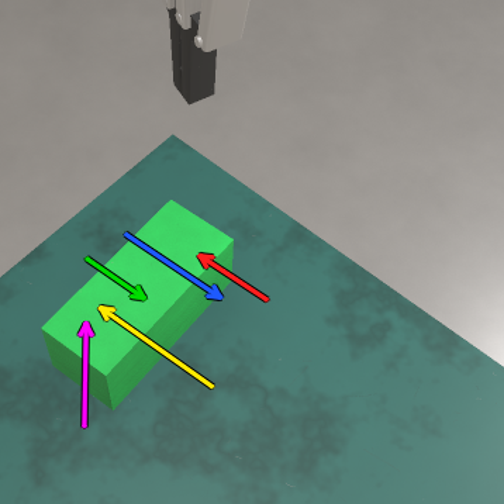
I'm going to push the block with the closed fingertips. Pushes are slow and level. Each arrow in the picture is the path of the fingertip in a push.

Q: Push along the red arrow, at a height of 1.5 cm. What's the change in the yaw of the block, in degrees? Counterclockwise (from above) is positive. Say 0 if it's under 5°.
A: 27
